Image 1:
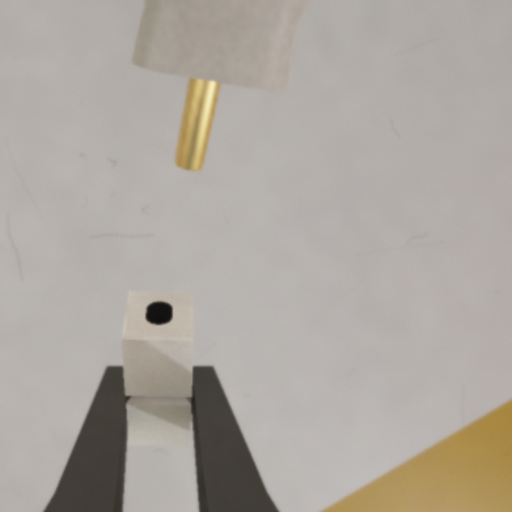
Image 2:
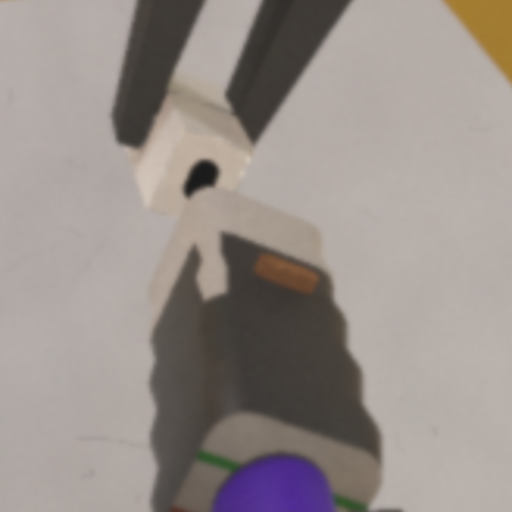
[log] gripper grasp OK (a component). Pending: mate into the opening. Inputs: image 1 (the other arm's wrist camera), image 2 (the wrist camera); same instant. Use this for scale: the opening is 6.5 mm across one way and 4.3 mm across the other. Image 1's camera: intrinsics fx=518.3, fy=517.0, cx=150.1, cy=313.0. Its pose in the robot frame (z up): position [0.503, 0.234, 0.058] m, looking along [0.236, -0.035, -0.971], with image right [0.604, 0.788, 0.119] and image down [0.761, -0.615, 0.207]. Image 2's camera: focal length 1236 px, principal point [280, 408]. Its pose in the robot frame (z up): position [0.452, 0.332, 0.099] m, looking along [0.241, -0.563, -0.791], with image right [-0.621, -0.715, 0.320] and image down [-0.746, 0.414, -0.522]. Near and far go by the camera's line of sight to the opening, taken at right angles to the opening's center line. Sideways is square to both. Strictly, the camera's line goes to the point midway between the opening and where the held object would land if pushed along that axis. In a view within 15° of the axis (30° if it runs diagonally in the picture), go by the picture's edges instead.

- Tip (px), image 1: [188, 162]
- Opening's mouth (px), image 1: [159, 312]
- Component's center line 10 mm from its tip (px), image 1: [206, 73]
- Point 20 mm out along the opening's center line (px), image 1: [157, 192]
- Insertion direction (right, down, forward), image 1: [0.02, 0.81, 0.58]
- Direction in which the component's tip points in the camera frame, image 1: [-0.15, 0.79, 0.59]
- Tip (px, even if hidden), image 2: [229, 230]
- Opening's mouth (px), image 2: [201, 180]
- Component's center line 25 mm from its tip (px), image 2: [244, 331]
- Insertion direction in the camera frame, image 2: [-0.24, -0.57, 0.78]
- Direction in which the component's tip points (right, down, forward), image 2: [-0.10, -0.53, 0.85]
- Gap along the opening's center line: 25.8 mm
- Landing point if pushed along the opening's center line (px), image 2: [188, 140]
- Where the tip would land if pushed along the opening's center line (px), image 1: [184, 331]
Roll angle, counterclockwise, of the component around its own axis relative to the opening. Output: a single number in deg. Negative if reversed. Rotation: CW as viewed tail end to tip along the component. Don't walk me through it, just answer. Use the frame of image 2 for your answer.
0
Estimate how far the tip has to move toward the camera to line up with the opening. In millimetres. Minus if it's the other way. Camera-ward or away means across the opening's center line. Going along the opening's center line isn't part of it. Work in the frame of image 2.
-6.2
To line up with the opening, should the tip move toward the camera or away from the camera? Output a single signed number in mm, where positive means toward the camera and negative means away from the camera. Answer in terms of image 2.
-6.2
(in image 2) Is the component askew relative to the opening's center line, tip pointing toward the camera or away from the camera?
Away
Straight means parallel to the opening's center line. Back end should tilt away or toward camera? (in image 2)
away
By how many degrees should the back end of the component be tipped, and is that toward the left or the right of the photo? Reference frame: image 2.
6°, toward the right.
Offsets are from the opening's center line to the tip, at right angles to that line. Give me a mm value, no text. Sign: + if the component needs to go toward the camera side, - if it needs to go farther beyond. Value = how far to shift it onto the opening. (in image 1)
-4.9
